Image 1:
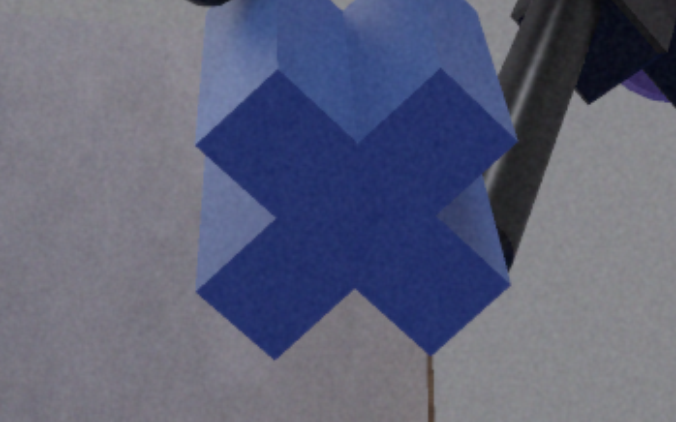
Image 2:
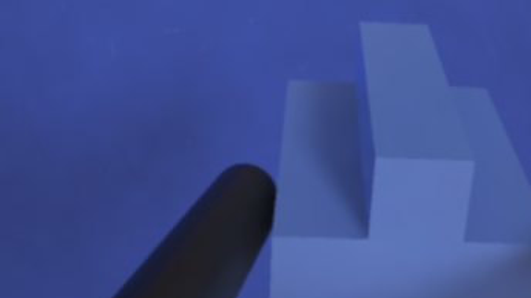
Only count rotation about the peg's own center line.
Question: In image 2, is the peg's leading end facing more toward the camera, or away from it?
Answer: away
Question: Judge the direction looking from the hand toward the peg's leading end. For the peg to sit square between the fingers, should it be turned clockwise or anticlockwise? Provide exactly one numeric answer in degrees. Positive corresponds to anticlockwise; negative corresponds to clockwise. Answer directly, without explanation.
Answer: 3
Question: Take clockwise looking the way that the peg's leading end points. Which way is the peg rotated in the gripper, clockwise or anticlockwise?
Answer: clockwise
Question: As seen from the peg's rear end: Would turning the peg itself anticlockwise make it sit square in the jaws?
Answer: yes
